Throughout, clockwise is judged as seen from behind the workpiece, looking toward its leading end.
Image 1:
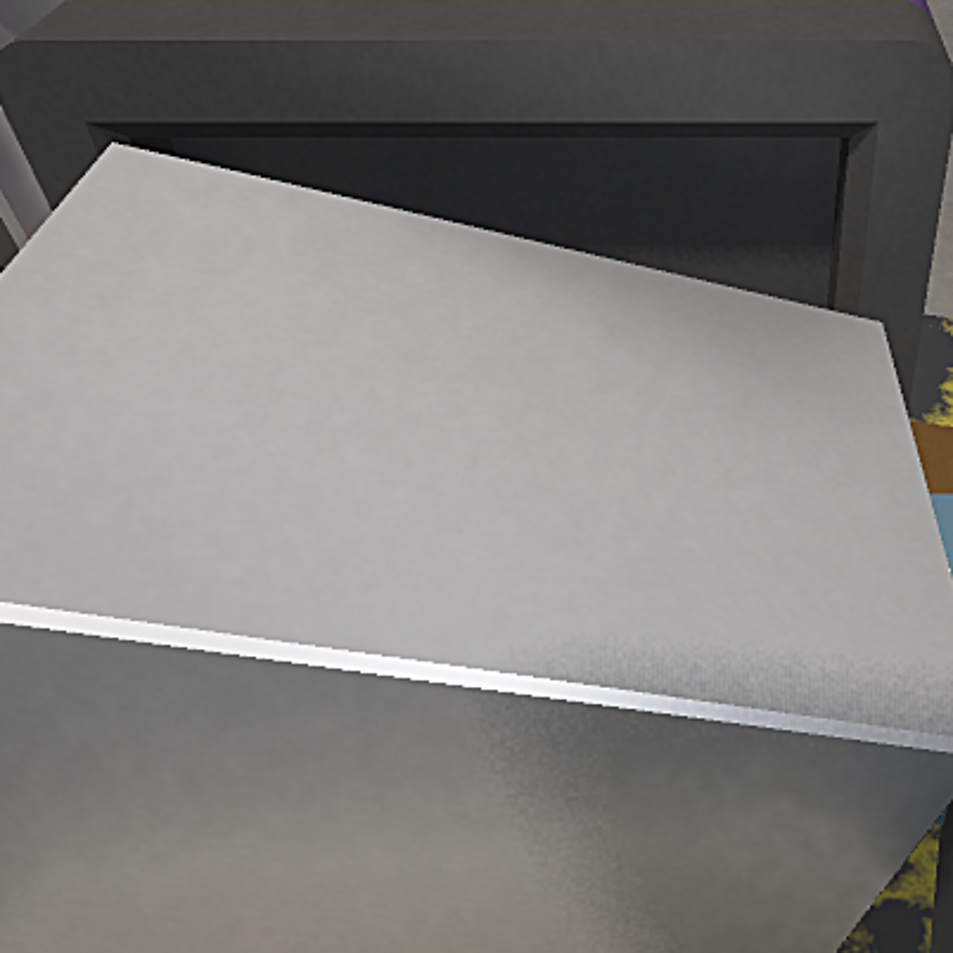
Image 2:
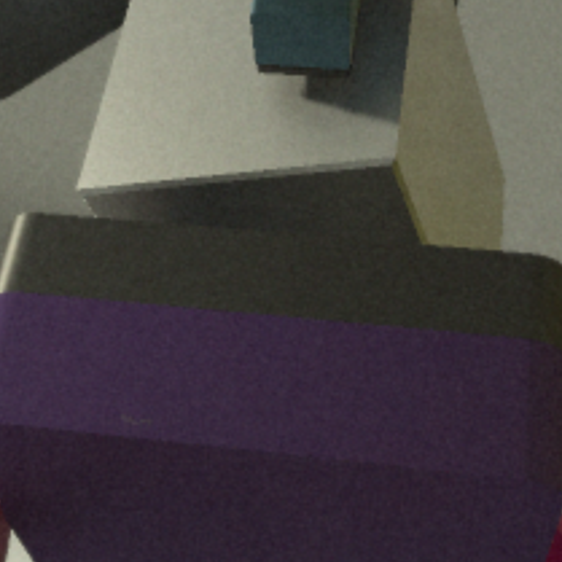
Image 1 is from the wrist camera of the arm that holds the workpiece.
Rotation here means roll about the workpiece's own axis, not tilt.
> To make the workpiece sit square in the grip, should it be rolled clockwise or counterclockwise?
Counterclockwise
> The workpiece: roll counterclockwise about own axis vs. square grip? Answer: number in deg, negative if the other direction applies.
-15
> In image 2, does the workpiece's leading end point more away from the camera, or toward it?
Toward
